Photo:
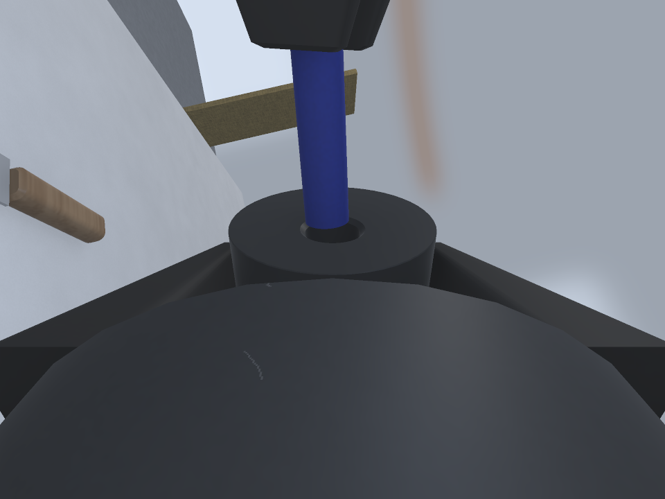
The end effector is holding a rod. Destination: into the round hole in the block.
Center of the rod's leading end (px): (327, 220)
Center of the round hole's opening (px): (332, 228)
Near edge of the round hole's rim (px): (332, 240)
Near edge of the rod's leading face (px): (327, 228)
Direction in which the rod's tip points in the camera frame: [0.05, 0.89, 0.44]
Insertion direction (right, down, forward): [0.00, 0.88, 0.47]
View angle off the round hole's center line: 65°

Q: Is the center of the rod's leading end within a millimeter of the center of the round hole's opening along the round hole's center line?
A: Yes
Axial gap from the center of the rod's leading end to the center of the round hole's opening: 1 mm
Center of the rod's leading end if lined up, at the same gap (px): (332, 225)
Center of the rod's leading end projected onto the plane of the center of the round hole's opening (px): (327, 223)

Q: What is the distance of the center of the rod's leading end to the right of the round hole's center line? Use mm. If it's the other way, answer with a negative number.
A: -1

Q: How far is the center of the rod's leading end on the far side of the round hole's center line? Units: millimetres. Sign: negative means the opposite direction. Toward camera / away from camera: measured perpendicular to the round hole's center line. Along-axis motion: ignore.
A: 2

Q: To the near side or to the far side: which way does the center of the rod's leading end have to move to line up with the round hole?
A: Near side

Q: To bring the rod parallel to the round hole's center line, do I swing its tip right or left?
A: Left

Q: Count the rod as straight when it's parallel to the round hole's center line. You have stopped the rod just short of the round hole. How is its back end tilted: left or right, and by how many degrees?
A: Left, 3°
